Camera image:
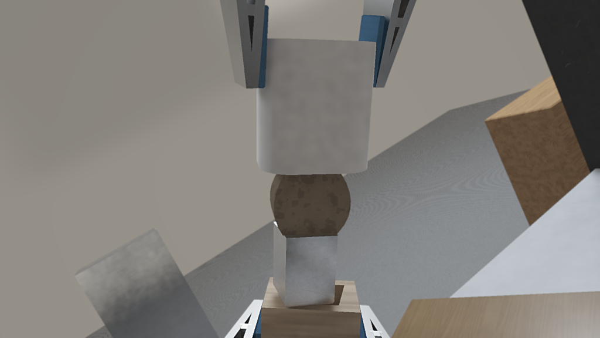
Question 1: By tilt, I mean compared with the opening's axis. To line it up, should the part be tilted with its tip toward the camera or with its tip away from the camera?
Tilt it 5.9° with its tip toward the camera.
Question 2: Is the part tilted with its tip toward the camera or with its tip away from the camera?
It's tilted 5.9° with its tip away from the camera.
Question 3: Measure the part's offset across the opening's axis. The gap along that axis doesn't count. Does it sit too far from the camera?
No.
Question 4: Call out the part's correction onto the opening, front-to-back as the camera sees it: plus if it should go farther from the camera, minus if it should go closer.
+5.1 mm
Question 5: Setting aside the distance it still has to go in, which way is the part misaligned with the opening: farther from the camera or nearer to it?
Nearer
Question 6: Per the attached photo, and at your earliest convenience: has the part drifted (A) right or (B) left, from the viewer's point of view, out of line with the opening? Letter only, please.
B
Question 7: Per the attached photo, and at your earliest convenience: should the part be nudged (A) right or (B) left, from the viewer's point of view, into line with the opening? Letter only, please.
A
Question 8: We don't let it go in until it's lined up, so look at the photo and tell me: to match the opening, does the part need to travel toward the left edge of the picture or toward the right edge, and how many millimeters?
Toward the right edge, 2.2 mm
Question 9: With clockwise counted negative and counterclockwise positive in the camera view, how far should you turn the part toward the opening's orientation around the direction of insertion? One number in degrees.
-12.7°
